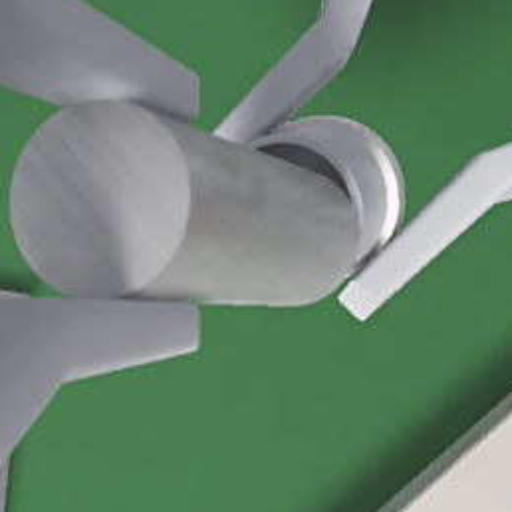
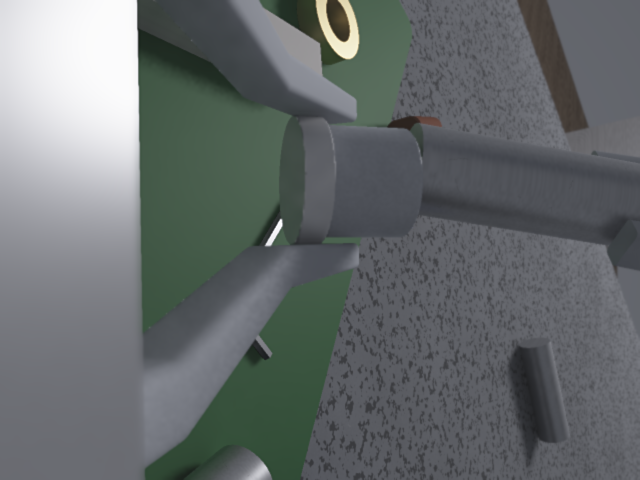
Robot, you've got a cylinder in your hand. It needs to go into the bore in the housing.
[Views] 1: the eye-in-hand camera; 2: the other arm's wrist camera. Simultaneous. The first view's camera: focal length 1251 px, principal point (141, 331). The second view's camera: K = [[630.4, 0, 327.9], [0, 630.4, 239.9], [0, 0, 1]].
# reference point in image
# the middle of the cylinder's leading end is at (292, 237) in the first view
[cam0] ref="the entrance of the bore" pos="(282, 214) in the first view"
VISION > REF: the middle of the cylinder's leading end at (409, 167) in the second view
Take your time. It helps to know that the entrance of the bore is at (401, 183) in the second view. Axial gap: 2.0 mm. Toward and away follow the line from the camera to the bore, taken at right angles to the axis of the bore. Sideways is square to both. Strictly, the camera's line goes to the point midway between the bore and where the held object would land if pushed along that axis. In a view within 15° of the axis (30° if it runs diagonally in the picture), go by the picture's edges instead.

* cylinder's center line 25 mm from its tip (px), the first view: (231, 225)
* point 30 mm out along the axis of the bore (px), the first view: (213, 243)
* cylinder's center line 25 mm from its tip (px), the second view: (518, 186)
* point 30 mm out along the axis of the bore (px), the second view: (526, 186)
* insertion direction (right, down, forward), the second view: [-0.97, 0.00, -0.26]
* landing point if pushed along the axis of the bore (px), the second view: (400, 167)
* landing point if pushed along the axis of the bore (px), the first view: (296, 235)
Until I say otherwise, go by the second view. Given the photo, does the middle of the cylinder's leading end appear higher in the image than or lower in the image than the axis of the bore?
higher
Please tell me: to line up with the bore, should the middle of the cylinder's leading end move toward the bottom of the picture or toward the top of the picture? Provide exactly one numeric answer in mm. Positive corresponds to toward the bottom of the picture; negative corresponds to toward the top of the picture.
3.3
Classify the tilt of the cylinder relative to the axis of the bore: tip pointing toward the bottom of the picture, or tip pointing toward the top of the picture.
up
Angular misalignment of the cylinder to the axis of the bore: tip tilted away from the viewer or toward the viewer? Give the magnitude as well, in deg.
7.9° away
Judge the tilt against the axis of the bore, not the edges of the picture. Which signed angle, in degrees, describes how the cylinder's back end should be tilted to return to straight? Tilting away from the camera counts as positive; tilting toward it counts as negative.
+7.9°
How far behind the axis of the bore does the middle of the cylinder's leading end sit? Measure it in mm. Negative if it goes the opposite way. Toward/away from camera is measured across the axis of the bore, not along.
1.3
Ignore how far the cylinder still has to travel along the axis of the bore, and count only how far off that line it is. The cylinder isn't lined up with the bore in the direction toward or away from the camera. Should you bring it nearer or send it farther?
Nearer
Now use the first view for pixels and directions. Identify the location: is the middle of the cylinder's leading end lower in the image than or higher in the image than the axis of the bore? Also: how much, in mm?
3.5 mm lower
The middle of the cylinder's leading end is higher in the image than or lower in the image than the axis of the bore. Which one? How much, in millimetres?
3.5 mm lower
